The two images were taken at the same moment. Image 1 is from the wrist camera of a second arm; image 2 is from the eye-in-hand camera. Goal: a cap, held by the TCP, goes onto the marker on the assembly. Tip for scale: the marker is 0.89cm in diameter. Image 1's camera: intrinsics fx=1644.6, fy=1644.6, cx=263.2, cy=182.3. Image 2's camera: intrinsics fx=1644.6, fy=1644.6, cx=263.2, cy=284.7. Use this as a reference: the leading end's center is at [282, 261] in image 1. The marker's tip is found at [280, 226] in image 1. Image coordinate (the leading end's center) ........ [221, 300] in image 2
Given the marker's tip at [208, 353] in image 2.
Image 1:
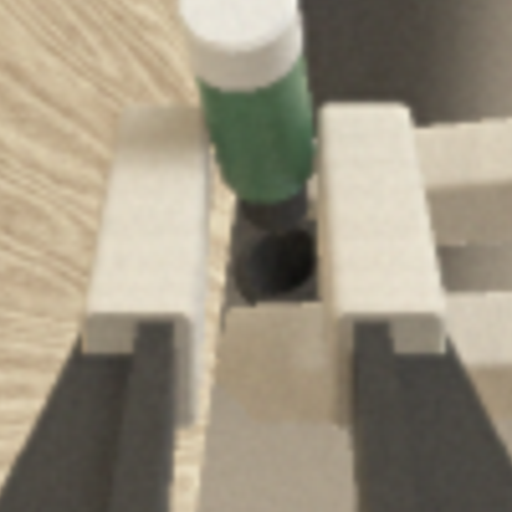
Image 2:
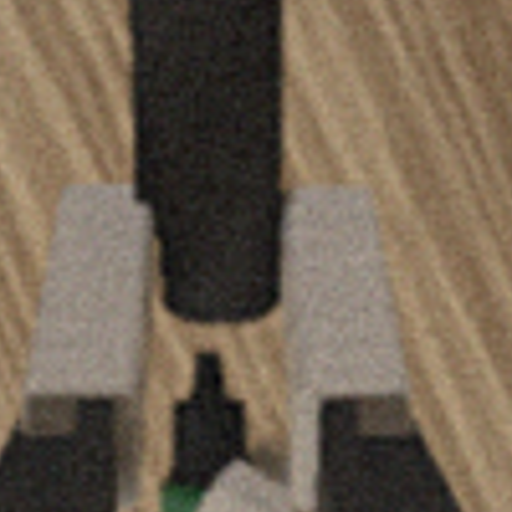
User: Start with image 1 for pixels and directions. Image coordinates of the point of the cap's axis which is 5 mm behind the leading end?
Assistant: [297, 281]
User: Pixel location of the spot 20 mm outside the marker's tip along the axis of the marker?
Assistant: [296, 306]
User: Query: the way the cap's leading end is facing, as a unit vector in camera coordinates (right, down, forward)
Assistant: [-0.37, -0.54, -0.75]
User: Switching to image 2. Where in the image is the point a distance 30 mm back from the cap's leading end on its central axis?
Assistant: [219, 28]
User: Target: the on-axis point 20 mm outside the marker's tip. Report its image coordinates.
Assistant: [205, 167]
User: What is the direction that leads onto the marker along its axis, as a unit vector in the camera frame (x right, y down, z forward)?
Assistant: [0.01, 0.99, 0.15]
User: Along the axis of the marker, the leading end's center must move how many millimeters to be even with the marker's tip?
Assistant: 5.7 mm
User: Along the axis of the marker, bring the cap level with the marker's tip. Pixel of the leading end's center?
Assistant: [221, 352]
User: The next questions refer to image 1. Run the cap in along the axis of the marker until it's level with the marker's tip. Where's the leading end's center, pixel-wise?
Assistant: [278, 237]
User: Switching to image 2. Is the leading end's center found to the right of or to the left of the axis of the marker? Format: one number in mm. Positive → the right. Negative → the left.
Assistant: 1.5
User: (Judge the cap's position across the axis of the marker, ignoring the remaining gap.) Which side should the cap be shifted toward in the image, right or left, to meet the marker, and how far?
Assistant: Left, 1.5 mm
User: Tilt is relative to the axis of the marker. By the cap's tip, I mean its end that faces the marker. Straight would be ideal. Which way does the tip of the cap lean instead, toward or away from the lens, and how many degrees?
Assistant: Away from the lens, 16°
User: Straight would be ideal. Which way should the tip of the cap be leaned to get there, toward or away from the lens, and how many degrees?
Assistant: Toward the lens, 16°
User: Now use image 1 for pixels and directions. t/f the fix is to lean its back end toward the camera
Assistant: false
